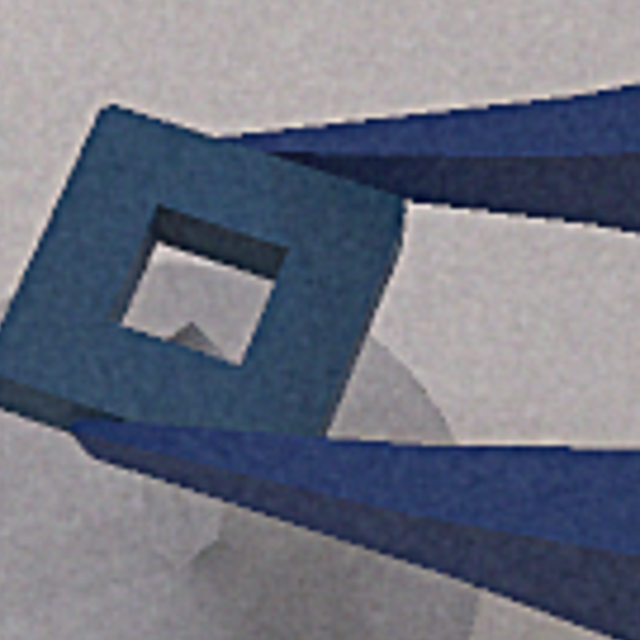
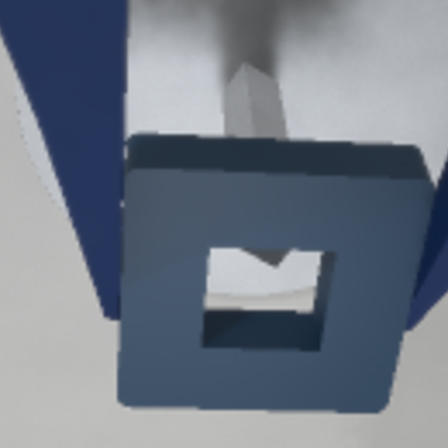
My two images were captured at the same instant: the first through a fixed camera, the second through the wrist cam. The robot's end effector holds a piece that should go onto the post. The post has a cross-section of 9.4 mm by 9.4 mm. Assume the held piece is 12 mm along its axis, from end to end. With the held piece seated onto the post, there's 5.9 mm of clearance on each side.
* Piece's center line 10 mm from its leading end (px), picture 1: (198, 289)
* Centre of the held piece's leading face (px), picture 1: (197, 321)
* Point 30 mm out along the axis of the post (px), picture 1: (194, 259)
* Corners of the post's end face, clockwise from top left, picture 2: (263, 209), (305, 232), (276, 268), (234, 246)
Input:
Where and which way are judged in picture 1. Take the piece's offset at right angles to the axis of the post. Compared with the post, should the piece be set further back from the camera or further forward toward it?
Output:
Further forward
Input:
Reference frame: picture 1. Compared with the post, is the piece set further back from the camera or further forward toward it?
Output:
Further back
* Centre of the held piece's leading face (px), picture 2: (261, 262)
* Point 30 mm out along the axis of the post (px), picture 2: (283, 338)
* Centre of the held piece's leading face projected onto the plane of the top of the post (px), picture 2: (258, 237)
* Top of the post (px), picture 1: (189, 357)
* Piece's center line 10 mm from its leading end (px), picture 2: (266, 295)
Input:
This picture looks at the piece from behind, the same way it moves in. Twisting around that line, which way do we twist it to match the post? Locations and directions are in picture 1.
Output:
Clockwise.
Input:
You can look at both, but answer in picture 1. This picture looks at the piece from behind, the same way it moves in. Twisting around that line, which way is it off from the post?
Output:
Counterclockwise.
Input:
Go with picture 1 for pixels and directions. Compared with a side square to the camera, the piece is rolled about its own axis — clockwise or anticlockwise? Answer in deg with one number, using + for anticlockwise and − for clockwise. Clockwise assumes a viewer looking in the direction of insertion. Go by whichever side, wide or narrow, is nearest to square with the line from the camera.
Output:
-20
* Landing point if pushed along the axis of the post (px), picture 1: (195, 347)
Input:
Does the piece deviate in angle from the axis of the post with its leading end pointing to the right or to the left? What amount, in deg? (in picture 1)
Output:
1 degree right
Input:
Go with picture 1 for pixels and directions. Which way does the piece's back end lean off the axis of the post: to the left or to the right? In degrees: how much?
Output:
1 degree left
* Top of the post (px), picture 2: (269, 239)
